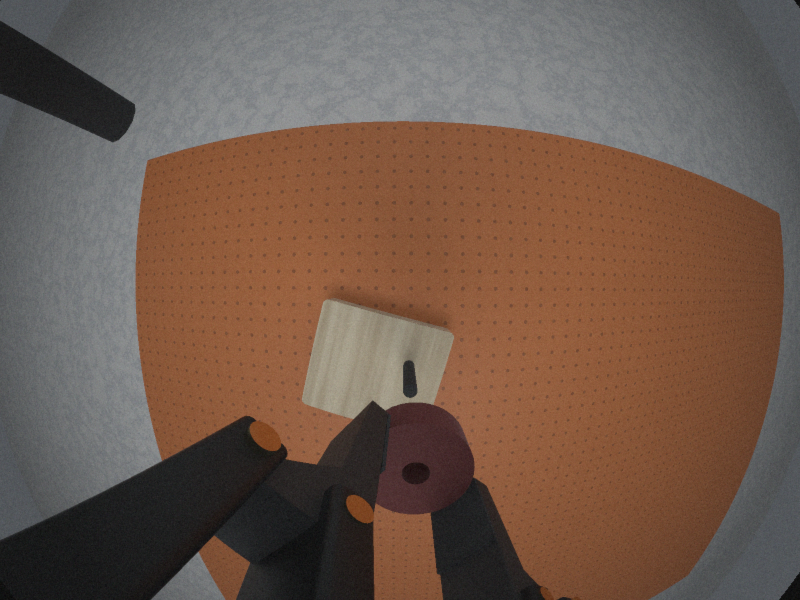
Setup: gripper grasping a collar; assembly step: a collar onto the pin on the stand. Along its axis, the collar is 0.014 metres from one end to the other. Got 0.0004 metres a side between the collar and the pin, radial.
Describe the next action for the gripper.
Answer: It's lined up and straight, so slide it straight on.
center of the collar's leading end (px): [414, 447]
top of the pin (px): [410, 391]
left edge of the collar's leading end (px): [363, 449]
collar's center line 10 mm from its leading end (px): [415, 464]
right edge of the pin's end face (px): [417, 390]
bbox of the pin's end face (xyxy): [402, 384, 417, 397]
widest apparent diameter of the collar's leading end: 102 px
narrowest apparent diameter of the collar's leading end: 84 px
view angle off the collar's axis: 30.9°
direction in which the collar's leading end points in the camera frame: [0.02, -0.02, 1.00]
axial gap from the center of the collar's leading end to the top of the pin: 53.5 mm
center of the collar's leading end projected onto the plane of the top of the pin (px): [410, 390]
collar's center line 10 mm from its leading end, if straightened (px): [415, 464]
